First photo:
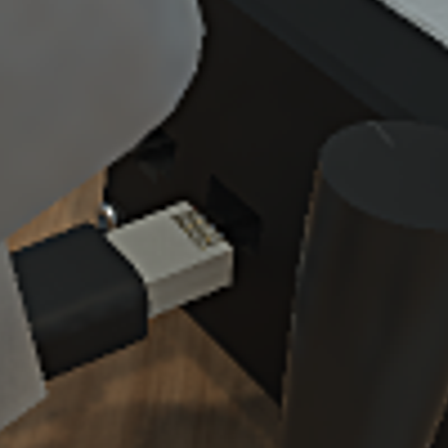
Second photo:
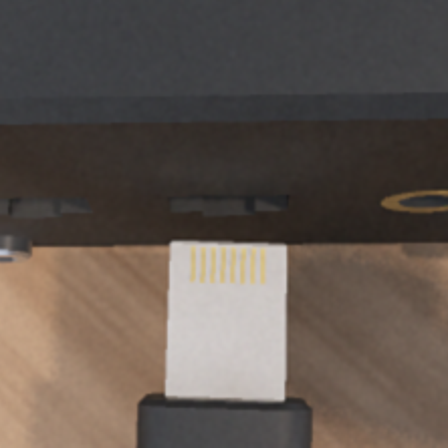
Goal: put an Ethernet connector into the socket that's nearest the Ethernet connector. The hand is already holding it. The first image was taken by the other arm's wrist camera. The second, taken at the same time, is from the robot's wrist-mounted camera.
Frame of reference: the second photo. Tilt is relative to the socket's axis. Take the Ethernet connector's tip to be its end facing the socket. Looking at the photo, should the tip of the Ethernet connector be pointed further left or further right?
It should be pointed further left.
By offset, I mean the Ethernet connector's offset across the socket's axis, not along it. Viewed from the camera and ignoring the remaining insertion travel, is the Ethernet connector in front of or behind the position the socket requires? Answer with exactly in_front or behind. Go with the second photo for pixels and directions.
behind
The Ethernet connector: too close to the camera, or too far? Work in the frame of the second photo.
Too far
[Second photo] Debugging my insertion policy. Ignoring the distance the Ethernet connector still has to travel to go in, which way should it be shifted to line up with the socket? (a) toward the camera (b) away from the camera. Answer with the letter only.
a
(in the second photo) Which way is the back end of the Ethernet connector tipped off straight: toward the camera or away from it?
The back end is tipped away from the camera.
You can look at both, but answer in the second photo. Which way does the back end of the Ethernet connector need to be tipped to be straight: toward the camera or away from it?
The back end needs to be tipped toward the camera.
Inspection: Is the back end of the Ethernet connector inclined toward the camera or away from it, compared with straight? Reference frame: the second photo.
The back end is inclined 8° away from the camera.
